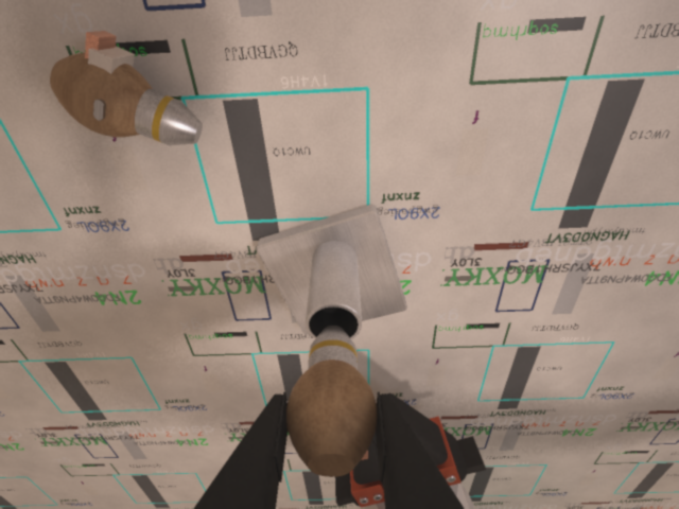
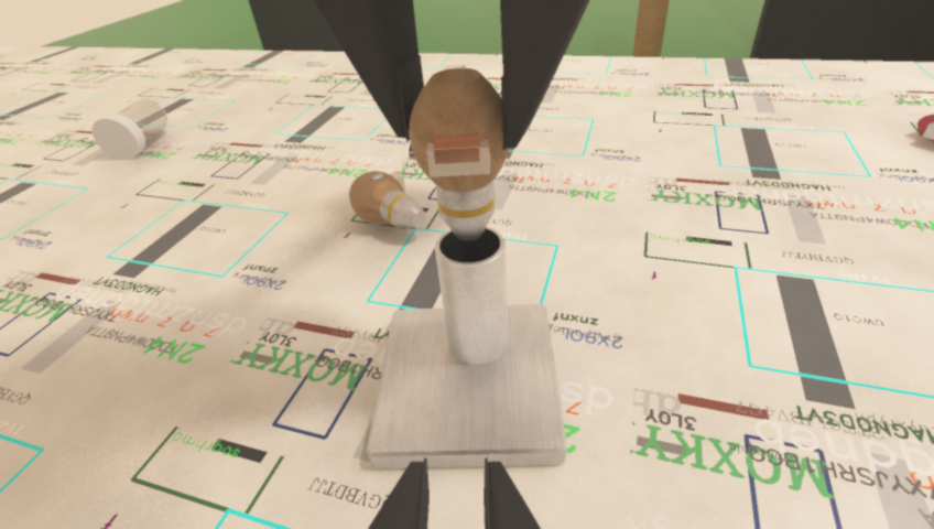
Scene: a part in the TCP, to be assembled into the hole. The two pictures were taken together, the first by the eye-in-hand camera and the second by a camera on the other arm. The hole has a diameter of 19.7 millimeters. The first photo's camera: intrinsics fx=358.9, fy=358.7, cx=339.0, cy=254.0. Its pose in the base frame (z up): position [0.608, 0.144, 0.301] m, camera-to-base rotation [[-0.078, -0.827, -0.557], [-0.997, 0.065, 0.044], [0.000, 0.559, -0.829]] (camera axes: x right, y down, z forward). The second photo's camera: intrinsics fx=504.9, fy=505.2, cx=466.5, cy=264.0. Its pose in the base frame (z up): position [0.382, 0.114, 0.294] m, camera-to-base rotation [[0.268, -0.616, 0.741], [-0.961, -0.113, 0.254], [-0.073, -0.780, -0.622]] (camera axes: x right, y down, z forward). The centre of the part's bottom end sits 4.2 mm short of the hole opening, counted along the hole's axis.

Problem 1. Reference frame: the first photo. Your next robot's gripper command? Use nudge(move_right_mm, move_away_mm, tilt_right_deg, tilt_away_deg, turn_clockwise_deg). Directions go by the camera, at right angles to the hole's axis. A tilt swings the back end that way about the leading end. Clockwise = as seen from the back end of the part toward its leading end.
nudge(0.0, 0.0, 0, 0, 0)
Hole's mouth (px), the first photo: [333, 325]
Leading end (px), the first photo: [333, 333]
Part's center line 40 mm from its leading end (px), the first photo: [331, 434]
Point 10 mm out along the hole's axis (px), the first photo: [333, 344]
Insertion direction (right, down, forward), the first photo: [0.00, -0.56, 0.83]
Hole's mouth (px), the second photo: [469, 243]
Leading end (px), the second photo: [469, 233]
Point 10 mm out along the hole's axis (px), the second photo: [467, 217]
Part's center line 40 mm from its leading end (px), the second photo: [458, 109]
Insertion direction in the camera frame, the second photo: [0.07, 0.78, 0.62]
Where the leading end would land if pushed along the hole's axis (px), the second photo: [469, 243]
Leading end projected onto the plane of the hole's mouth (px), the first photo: [333, 325]
